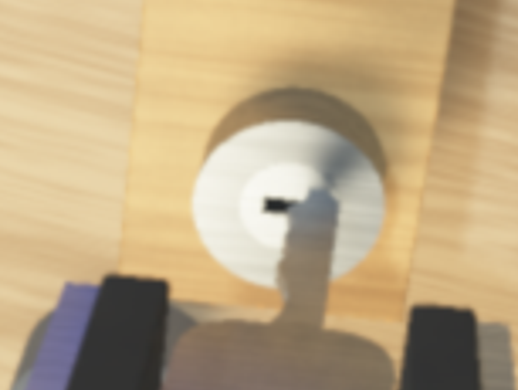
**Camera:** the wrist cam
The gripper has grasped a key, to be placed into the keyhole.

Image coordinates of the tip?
x=315, y=196
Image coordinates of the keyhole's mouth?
x=289, y=207
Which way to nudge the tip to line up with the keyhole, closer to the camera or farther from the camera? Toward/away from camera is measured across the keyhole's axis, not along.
Farther
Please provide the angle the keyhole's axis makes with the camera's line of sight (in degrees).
31°
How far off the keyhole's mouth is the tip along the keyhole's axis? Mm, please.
1.3 mm
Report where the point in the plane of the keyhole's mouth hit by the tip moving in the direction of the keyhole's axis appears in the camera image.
x=316, y=191
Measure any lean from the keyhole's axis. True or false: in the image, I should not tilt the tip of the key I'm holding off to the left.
False
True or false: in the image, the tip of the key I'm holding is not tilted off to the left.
True
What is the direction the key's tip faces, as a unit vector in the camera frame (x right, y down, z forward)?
[-0.02, -0.25, 0.97]
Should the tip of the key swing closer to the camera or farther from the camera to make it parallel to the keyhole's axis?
Closer
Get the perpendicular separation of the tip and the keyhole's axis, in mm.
4.2 mm
